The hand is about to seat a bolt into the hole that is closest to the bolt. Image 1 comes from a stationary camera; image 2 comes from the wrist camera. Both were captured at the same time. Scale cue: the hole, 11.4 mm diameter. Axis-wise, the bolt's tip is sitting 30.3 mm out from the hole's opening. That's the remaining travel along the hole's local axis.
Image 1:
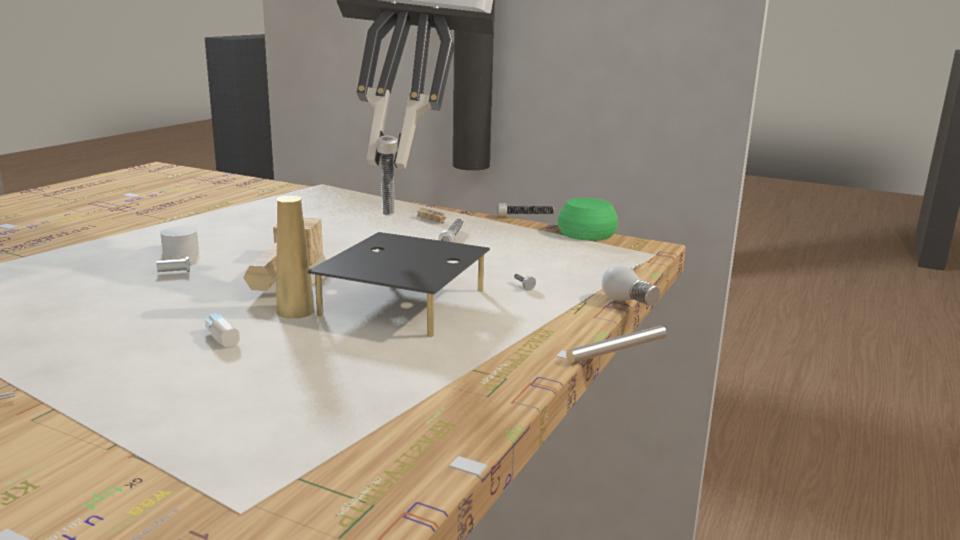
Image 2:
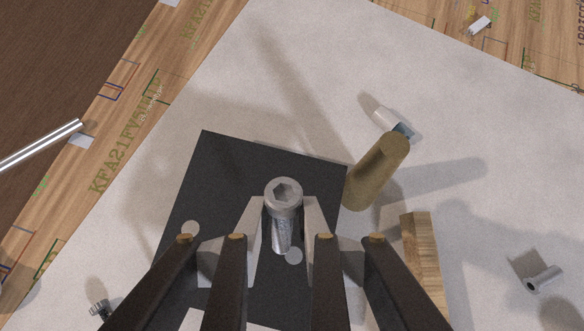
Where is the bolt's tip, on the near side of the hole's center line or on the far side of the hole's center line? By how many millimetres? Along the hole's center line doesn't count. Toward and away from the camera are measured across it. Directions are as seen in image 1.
near side, 2.5 mm
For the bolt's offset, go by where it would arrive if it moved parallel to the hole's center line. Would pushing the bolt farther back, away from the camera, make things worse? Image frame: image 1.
No
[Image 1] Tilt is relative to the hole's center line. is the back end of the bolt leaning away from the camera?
no
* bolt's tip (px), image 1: (388, 213)
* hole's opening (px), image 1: (377, 249)
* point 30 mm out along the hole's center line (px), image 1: (376, 212)
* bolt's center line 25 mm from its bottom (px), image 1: (387, 183)
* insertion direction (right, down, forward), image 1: [-0.02, 0.94, 0.33]
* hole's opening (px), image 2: (293, 255)
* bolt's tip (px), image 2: (281, 246)
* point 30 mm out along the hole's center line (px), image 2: (298, 246)
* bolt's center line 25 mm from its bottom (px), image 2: (282, 228)
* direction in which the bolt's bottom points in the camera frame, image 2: [-0.04, 0.53, 0.85]
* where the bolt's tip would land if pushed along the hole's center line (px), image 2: (278, 254)
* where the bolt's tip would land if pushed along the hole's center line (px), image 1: (389, 249)
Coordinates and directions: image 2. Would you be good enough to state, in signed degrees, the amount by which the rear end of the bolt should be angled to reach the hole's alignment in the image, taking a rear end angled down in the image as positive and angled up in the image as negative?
+10°
